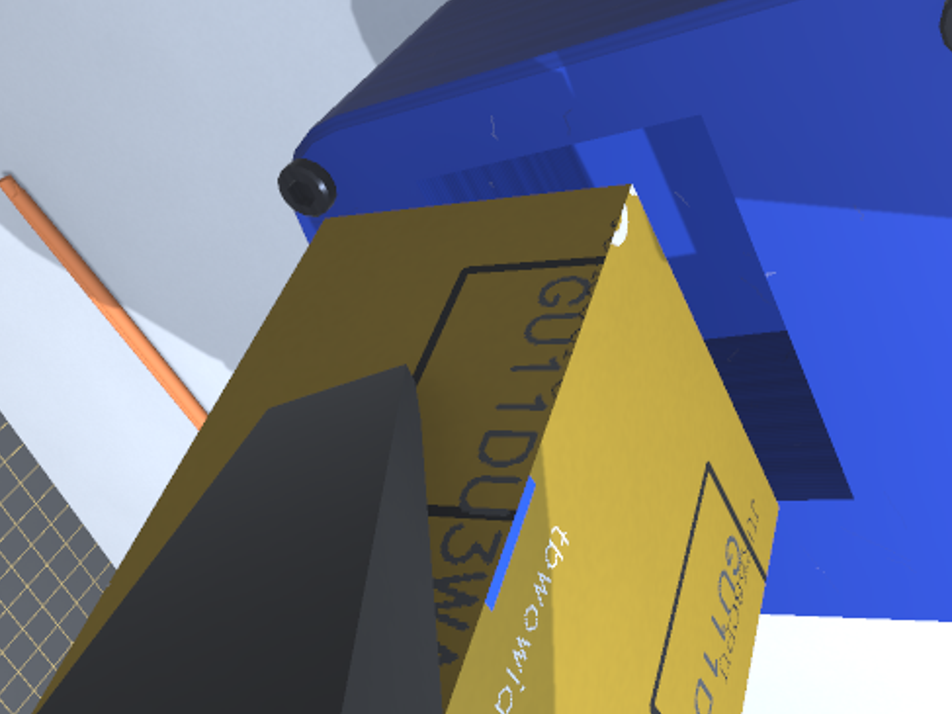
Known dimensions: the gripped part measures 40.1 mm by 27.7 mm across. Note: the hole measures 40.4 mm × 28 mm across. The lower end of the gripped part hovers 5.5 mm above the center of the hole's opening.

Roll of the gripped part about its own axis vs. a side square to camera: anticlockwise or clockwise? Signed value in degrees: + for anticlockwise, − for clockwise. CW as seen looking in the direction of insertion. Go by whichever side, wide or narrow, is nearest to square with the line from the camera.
34
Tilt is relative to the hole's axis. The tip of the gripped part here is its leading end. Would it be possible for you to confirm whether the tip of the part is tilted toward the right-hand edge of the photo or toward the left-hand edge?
It is tilted toward the left-hand edge.
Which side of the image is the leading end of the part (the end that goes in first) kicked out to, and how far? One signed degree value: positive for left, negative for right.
7°
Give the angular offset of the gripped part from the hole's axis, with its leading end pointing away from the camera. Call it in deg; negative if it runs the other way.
-9
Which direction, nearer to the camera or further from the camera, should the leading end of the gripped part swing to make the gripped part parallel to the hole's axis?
further
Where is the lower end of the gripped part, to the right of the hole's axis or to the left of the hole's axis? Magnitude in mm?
4.7 mm left
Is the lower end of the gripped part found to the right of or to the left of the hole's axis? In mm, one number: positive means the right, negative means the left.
-4.7
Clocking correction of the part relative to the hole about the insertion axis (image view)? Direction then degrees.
CCW 6 deg
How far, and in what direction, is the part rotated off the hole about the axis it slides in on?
6 degrees clockwise
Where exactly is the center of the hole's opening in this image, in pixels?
(635, 340)
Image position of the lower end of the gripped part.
(566, 358)
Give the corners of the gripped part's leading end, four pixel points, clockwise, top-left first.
(349, 217), (626, 186), (764, 487), (525, 478)
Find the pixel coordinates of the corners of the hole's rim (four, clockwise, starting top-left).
(415, 181), (700, 114), (854, 499), (588, 504)
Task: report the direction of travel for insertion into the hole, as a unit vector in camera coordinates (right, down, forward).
[0.40, -0.57, 0.72]
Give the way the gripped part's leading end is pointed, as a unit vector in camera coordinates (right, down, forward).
[0.32, -0.71, 0.62]
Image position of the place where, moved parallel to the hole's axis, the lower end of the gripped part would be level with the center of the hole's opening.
(587, 320)
